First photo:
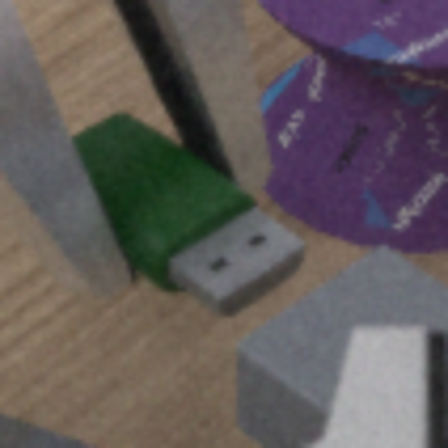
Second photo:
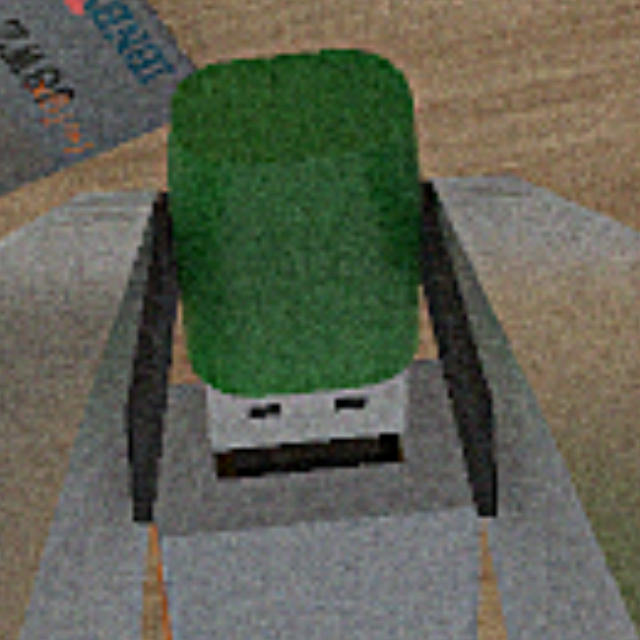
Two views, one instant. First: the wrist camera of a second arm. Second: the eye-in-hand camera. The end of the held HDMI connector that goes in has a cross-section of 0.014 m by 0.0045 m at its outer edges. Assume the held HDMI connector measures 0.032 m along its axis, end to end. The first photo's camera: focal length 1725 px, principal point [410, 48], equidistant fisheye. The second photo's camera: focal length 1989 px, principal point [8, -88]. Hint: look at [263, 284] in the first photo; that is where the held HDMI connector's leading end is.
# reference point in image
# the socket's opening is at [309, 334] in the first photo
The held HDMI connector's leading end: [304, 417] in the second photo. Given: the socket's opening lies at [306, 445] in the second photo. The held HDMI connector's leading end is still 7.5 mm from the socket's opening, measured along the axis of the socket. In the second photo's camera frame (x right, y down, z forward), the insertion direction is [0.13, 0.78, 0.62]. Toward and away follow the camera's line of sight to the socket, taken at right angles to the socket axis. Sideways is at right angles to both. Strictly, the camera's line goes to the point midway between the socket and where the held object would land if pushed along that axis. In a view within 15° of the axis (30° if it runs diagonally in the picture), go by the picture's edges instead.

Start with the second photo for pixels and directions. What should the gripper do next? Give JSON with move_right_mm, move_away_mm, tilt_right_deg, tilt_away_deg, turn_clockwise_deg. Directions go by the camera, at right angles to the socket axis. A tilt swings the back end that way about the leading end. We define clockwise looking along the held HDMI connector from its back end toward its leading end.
{"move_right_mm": 0.0, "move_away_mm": 3.1, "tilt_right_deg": -1, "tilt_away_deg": 0, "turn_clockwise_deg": 0}
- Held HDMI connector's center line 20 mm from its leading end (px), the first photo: [152, 201]
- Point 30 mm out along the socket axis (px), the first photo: [140, 211]
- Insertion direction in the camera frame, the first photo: [0.74, 0.43, -0.52]
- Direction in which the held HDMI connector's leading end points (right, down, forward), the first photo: [0.73, 0.44, -0.53]
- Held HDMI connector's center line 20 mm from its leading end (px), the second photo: [296, 233]
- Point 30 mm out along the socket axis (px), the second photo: [289, 173]
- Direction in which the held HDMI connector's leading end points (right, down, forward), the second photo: [0.12, 0.77, 0.62]
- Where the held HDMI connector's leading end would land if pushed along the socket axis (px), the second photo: [308, 479]
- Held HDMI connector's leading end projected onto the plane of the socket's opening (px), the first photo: [308, 317]
